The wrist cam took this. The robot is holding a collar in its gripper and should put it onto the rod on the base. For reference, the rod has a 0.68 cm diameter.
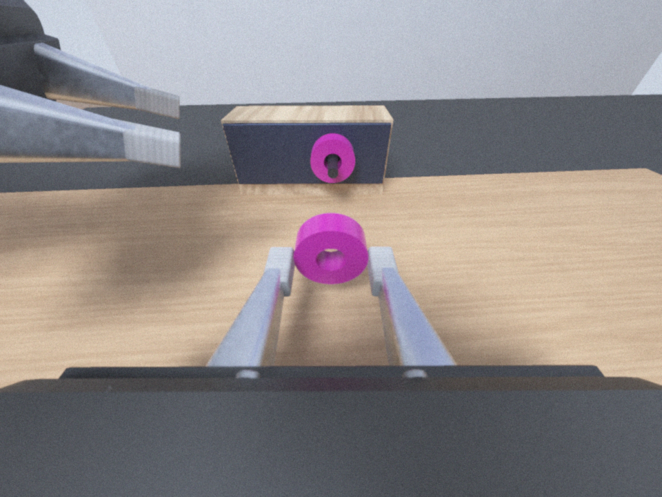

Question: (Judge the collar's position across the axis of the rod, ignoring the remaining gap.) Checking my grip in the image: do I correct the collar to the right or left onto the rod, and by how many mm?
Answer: Right, 1.3 mm
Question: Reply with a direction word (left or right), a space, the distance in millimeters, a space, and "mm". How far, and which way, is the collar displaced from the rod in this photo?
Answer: left 1.3 mm
